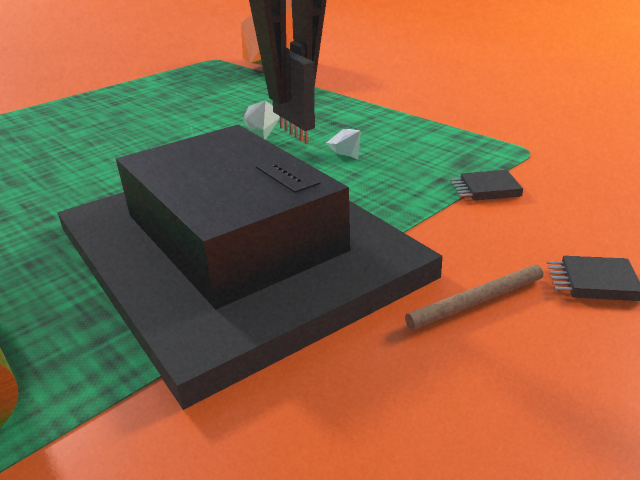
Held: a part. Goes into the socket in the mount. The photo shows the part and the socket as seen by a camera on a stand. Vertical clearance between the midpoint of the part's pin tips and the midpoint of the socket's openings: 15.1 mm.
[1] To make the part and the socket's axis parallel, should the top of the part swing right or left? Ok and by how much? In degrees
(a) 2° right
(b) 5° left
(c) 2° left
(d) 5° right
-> c
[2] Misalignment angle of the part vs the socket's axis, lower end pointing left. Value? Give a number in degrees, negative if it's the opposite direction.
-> +2
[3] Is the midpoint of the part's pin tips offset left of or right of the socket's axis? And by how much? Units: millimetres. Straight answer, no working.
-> Right, 4 mm
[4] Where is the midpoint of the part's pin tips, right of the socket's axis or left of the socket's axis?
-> Right
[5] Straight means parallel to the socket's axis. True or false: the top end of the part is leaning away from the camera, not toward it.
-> False
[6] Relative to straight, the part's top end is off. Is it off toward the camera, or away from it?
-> toward
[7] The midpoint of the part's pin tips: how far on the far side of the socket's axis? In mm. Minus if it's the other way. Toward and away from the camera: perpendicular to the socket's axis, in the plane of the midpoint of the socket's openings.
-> +1
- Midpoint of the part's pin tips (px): [293, 135]
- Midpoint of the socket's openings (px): [287, 172]
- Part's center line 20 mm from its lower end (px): [292, 85]
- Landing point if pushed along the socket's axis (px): [296, 171]
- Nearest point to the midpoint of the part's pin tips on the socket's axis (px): [284, 137]
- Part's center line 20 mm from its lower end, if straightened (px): [290, 84]
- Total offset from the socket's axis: 4 mm
